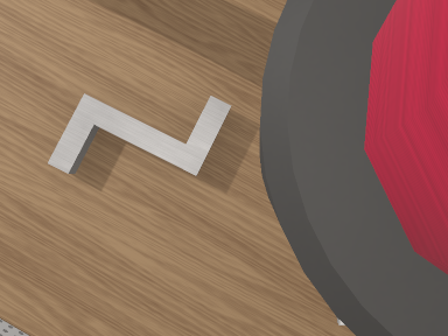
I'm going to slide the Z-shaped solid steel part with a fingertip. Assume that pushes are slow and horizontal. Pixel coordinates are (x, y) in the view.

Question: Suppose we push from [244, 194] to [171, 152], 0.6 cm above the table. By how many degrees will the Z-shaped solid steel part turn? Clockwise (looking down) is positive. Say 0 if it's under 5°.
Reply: 0
